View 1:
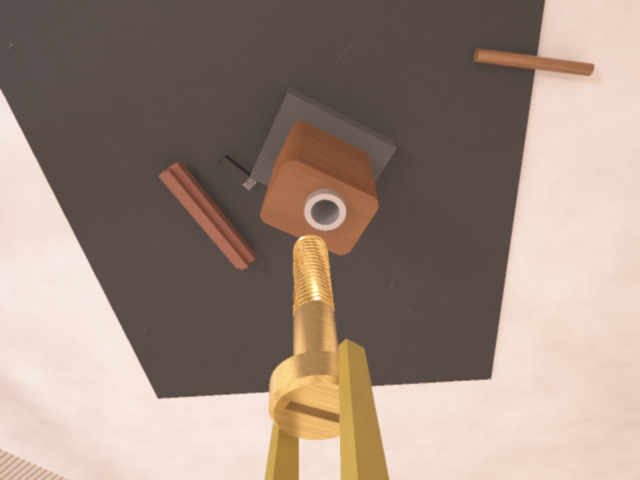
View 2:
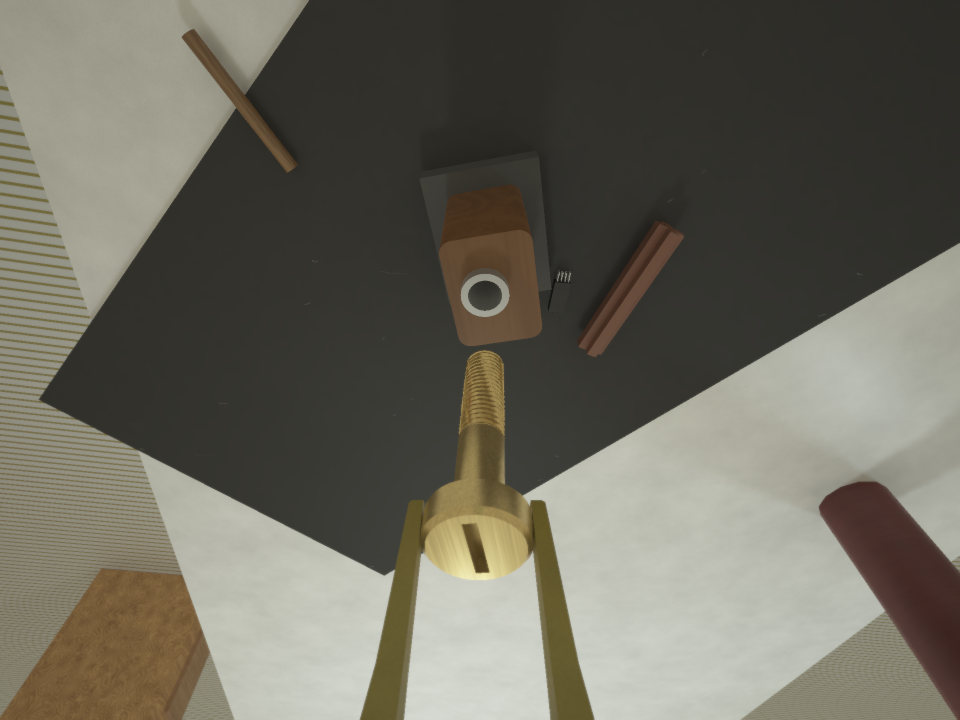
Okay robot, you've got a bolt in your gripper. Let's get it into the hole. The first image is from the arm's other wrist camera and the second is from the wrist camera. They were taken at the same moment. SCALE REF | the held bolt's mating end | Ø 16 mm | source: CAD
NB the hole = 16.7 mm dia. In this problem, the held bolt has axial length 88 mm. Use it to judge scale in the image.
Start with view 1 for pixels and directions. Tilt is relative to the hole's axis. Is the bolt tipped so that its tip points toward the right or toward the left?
Its tip points toward the left.
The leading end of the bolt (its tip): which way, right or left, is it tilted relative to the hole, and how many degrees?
Left, 4°
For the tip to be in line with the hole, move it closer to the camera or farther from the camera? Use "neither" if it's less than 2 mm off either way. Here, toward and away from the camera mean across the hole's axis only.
farther
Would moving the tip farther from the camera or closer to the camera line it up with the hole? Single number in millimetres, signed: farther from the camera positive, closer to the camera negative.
5.2
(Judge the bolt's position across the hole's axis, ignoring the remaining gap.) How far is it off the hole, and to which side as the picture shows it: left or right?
6.7 mm to the left
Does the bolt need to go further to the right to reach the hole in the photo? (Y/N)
Y
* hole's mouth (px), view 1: (325, 212)
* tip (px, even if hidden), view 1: (310, 248)
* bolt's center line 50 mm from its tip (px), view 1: (314, 322)
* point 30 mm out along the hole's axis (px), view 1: (324, 240)
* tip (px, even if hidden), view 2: (484, 365)
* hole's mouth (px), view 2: (485, 296)
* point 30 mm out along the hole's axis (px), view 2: (485, 329)
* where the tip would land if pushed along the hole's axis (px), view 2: (483, 311)
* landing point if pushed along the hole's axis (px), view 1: (313, 203)
